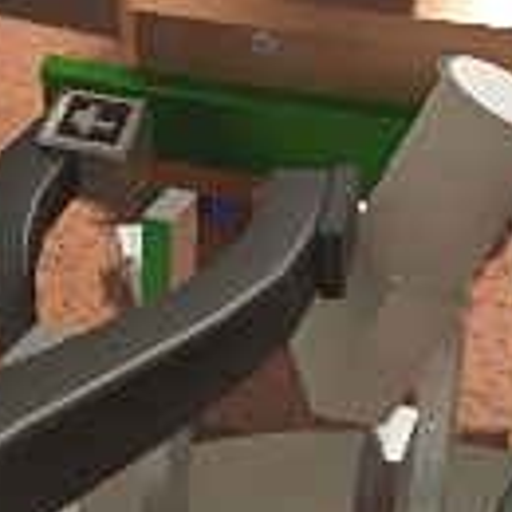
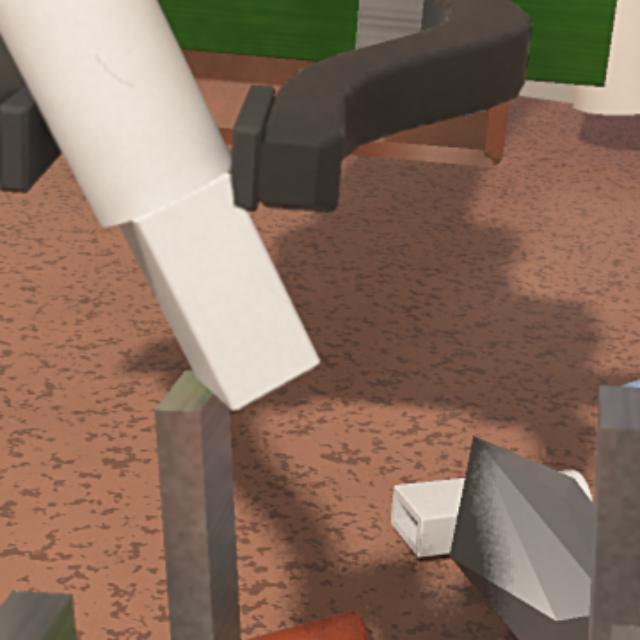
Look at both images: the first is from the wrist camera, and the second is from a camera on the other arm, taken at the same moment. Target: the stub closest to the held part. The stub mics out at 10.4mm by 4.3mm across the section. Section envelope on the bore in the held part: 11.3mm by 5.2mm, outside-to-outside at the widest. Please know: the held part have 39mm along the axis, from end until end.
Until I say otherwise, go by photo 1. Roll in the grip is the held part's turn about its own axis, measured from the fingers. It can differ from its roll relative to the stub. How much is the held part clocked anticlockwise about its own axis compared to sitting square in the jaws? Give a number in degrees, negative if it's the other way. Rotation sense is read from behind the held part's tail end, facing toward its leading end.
21

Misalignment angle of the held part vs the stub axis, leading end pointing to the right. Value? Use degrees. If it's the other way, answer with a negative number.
-23

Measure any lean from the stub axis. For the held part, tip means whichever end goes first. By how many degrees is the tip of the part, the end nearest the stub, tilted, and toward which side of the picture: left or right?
23° to the left

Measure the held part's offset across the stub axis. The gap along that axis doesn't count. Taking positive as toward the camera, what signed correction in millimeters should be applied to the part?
+4.6 mm

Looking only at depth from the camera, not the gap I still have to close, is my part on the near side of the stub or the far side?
It's on the far side.

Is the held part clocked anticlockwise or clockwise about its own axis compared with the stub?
anticlockwise

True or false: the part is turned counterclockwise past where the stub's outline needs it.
True

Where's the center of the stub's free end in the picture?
(389, 431)

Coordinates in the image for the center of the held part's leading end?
(332, 378)

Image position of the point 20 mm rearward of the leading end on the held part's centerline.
(417, 243)

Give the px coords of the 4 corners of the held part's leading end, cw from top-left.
(282, 326), (350, 343), (385, 431), (311, 415)

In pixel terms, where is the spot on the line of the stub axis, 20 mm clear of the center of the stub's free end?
(404, 276)

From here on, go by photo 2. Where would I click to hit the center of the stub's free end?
(192, 390)

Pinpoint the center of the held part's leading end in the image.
(257, 372)

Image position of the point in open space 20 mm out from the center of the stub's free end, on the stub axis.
(180, 188)

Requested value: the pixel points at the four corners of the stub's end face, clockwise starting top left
(185, 370), (227, 371), (199, 411), (154, 409)

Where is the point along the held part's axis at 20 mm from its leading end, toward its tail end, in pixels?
(160, 179)

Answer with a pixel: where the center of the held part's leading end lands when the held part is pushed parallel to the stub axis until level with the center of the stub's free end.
(258, 406)

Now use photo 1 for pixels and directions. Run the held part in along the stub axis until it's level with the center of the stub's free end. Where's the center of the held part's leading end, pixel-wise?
(330, 402)
